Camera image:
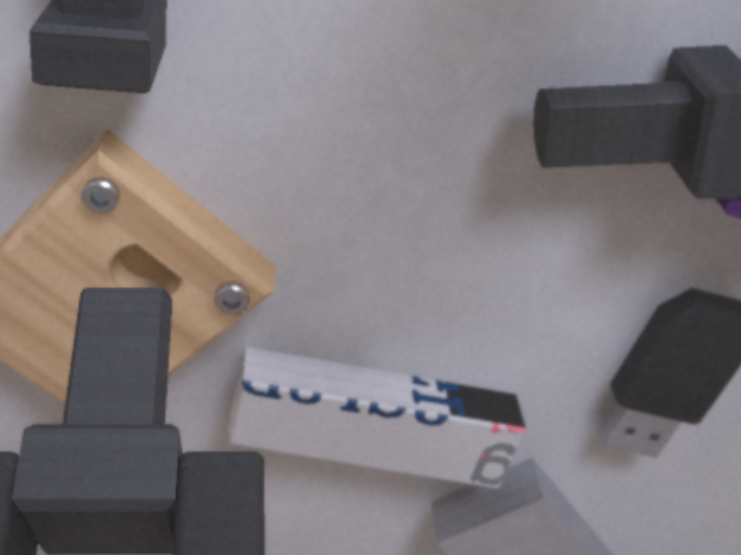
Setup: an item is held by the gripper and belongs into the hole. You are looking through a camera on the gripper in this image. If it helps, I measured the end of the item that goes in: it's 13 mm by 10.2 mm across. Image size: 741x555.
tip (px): (126, 301)
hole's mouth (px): (145, 275)
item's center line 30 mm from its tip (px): (104, 518)
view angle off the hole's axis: 38 deg
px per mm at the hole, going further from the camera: 4.3
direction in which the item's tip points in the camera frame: [0.00, -0.78, 0.63]
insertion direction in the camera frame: [0.05, -0.50, 0.87]
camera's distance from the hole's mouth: 17.0 cm
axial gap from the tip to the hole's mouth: 34 mm
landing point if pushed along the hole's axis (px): (159, 179)
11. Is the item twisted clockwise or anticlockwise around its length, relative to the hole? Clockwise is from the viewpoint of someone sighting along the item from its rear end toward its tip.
anticlockwise
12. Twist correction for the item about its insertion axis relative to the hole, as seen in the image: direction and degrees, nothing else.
clockwise 43°
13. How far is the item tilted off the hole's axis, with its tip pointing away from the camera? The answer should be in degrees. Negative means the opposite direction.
-20
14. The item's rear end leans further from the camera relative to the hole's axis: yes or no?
yes
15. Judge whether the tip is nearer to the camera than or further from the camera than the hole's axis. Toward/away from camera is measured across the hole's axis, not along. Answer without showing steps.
nearer
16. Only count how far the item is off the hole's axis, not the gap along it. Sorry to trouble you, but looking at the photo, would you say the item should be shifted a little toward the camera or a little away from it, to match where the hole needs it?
away
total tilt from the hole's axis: 21 deg
